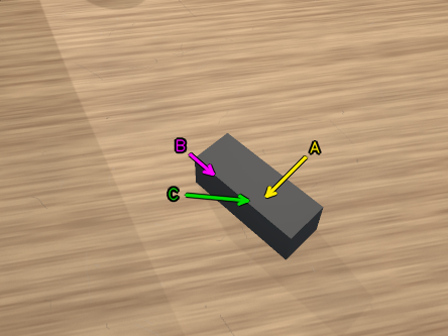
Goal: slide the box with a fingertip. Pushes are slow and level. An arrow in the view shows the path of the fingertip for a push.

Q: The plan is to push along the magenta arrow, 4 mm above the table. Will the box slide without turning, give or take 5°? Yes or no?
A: Yes
